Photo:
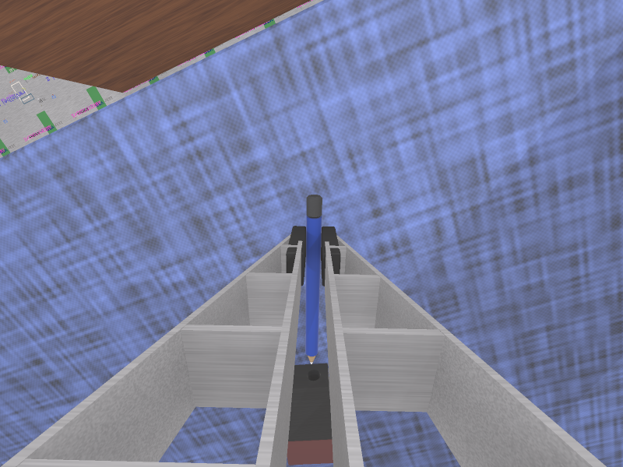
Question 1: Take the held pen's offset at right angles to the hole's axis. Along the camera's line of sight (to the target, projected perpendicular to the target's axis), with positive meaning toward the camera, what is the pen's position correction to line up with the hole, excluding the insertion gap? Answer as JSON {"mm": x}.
{"mm": -2.2}
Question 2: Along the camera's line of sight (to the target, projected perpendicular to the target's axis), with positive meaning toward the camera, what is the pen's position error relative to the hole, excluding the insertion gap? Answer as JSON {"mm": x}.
{"mm": 2.2}
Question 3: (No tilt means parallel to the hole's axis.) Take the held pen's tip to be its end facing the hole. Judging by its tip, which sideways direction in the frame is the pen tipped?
Left
